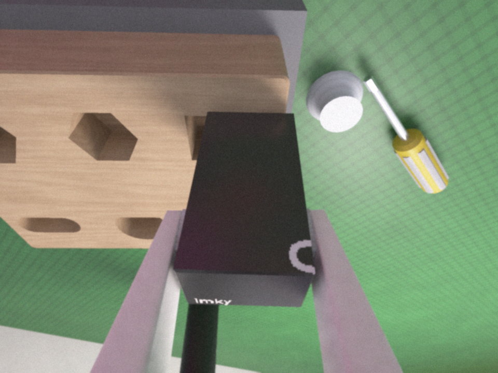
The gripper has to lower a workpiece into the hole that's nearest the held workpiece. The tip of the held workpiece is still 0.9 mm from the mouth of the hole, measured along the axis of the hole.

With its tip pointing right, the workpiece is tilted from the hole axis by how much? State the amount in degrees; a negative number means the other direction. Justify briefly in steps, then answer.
Tip at (250, 133)
50 mm back along its center line: (246, 225)
If it were straight, that would be at (252, 224)
The difference has a component of 5.5 px left
At about 2.94 px/mm, that's 5.5 / 2.94 = 1.9 mm
Its rear end leans asin(1.9 / 50) = 2° that way, so its tip points right
Final answer: +2
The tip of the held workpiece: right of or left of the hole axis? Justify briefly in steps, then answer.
Tip at (250, 133), hole at (230, 140)
Gap along the axis ≈ 0.9 mm
Pushed straight in, it lands at (250, 132)
Its miss has a component of 20.1 px right
Scale that way ≈ 2.16 px/mm
Offset = 20.1 / 2.16 = 9.3 mm
Final answer: Right
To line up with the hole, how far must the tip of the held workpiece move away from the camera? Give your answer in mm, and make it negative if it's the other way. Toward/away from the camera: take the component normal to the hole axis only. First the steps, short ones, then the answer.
Tip at (250, 133), hole at (230, 140)
Gap along the axis ≈ 0.9 mm
Pushed straight in, it lands at (250, 132)
Its miss has a component of 8.0 px toward the camera
Scale that way ≈ 1.73 px/mm
Offset = 8.0 / 1.73 = 4.6 mm
Final answer: +4.6
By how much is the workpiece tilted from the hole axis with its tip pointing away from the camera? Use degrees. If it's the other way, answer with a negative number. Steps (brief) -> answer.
If it were straight, the workpiece would be seen about 37° from end-on
It's seen about 38° from end-on
Its rear end leans 38 - 37 = 1° away from the camera, so its tip points toward the camera
Final answer: -1
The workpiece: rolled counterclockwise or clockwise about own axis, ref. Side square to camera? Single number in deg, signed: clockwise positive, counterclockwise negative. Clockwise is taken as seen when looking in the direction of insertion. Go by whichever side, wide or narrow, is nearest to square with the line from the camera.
-1
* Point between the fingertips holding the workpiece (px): (245, 219)
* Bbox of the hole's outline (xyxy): [184, 115, 274, 161]
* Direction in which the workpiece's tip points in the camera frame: [0.03, -0.75, 0.66]
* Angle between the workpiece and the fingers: 2 degrees
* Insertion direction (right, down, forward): [-0.01, -0.74, 0.67]
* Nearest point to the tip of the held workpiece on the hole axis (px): (229, 141)
